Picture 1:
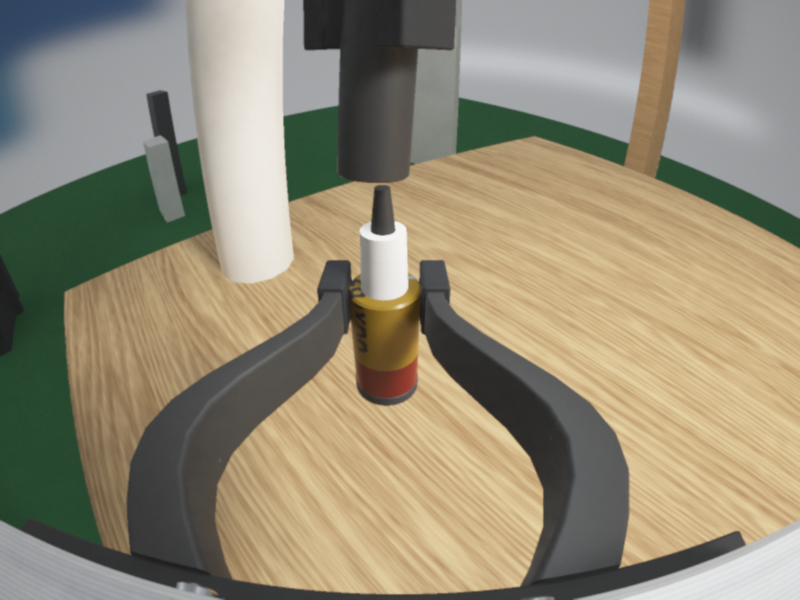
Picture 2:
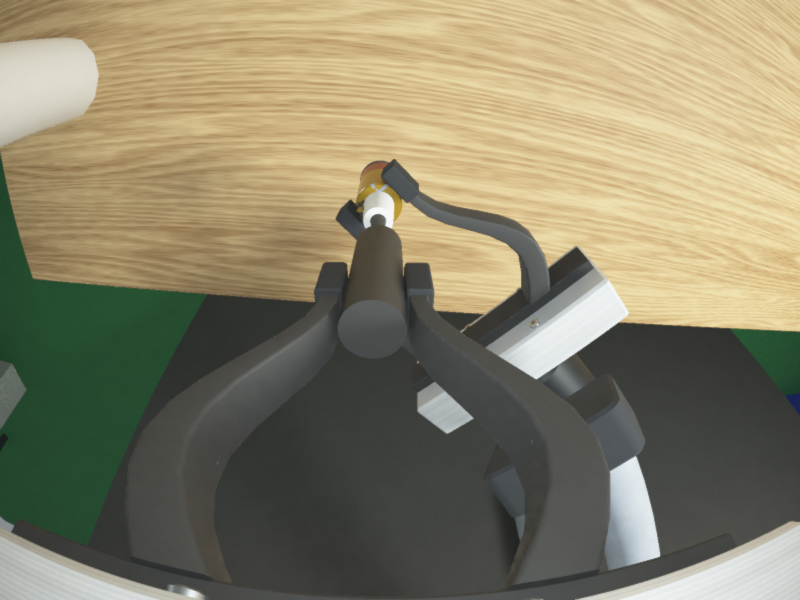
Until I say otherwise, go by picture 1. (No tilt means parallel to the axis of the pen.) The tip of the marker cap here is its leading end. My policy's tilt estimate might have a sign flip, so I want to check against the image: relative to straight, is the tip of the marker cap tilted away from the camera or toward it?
The tip is tilted toward the camera.
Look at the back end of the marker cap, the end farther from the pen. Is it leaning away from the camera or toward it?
Away
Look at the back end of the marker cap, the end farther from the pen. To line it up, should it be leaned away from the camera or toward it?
Toward it
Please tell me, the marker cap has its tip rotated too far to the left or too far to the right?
Too far to the left.
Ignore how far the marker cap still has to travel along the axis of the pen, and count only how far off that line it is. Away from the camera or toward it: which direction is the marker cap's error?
Toward the camera.
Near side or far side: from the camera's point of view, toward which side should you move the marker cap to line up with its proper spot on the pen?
Far side
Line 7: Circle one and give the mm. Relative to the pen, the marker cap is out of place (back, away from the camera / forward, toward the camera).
Forward, toward the camera, 2 mm
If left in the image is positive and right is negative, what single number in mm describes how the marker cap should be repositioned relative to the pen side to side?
-2 mm
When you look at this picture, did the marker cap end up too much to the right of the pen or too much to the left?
left
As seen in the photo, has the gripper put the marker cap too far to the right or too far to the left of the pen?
It has put it too far to the left.
